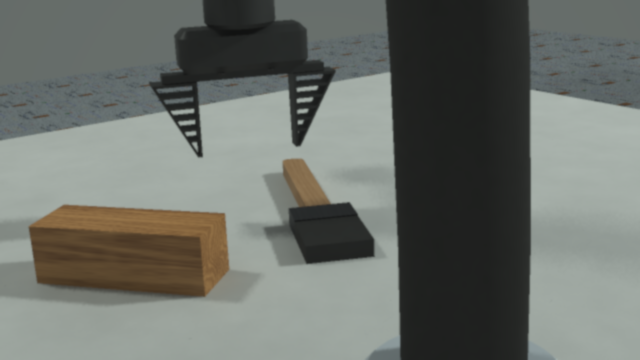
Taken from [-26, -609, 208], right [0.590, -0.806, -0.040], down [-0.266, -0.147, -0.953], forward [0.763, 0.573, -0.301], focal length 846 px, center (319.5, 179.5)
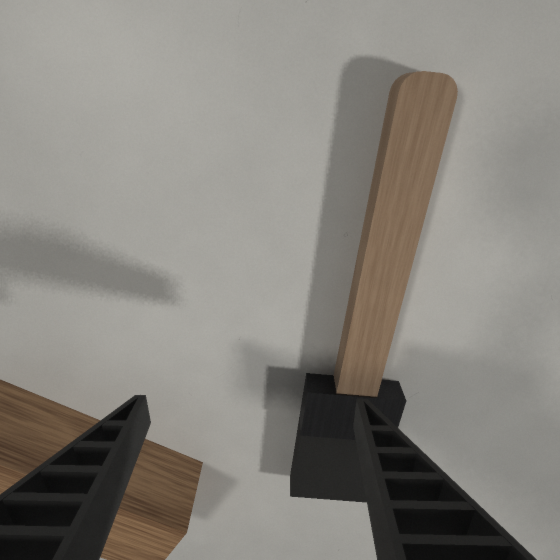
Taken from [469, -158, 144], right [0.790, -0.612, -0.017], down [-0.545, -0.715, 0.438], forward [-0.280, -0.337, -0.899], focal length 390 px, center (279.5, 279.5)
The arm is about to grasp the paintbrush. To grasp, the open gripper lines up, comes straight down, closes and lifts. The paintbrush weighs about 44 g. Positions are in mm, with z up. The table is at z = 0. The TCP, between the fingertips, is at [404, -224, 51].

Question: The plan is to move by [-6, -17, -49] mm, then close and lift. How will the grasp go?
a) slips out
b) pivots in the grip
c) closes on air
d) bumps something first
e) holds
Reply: d

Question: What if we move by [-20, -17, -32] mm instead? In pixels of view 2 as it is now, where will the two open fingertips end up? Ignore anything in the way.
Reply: [169, 397] and [325, 400]

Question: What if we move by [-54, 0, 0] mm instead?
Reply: [44, 476] and [227, 480]
